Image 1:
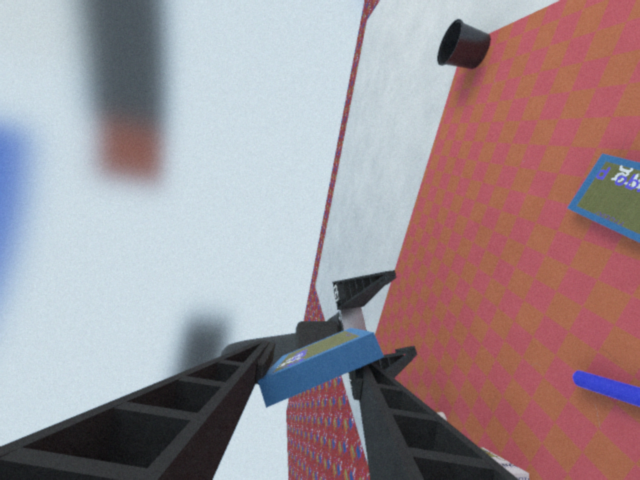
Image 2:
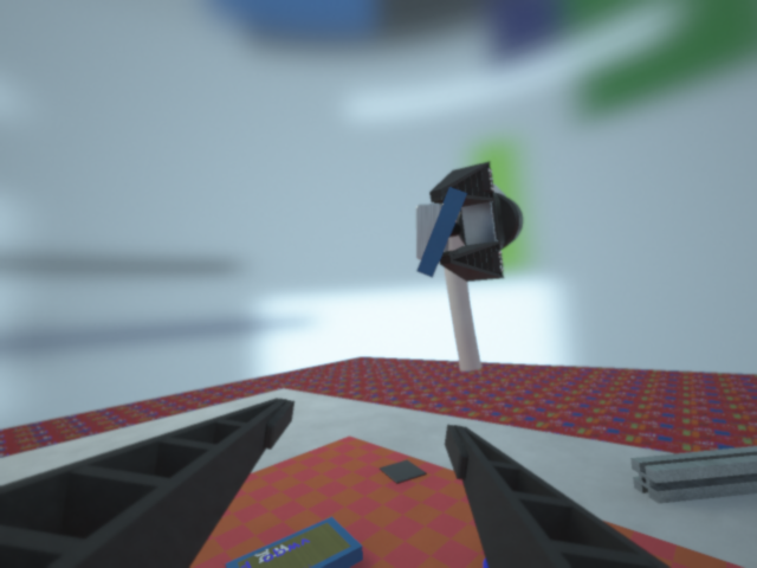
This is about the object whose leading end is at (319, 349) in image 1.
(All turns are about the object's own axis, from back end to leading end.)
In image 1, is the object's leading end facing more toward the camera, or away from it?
Away
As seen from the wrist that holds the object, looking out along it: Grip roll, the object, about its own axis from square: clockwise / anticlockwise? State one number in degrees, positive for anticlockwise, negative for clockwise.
30
